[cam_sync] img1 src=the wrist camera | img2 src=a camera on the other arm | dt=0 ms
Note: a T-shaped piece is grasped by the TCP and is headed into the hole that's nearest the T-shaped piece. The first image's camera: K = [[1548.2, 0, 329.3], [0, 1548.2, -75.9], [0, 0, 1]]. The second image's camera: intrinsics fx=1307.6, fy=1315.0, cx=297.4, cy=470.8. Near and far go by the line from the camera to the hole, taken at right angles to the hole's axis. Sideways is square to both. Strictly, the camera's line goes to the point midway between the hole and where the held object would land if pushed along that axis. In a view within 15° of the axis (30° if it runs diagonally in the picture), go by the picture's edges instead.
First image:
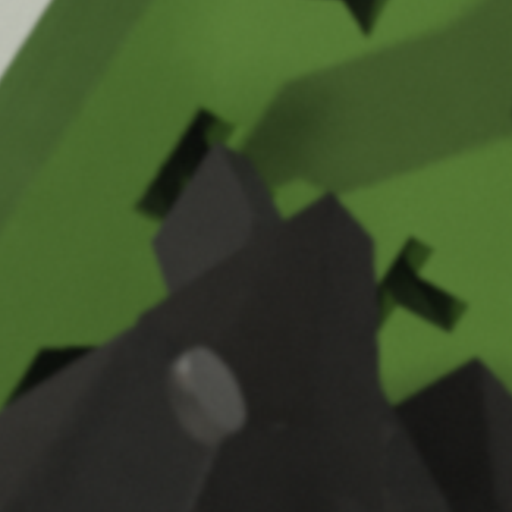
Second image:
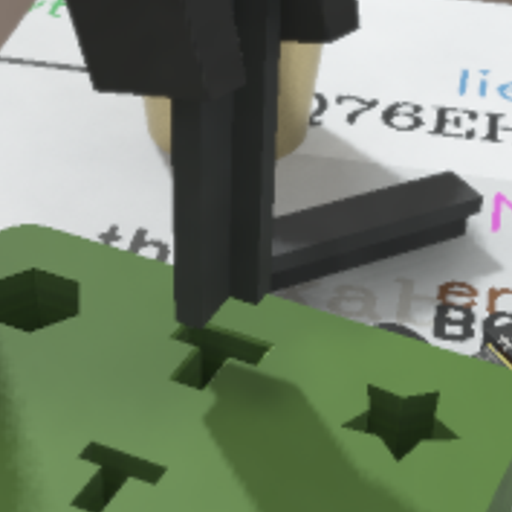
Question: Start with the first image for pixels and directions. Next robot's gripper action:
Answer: It's lined up and straight, so guide it straight in.
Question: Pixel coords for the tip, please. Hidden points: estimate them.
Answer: (232, 215)
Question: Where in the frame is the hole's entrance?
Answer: (219, 185)
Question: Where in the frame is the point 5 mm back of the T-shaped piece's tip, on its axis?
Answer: (241, 235)
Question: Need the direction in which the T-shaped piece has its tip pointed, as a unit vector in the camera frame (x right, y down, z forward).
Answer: [-0.24, -0.20, 0.95]
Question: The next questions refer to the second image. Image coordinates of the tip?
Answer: (209, 304)
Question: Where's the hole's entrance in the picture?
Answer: (208, 357)
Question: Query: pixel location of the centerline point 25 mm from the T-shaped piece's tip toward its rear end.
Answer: (209, 136)
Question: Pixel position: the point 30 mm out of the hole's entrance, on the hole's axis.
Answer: (209, 164)
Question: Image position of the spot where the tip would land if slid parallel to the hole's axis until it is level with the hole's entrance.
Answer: (209, 356)
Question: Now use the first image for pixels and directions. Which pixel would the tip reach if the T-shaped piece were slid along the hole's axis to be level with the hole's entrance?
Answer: (218, 184)
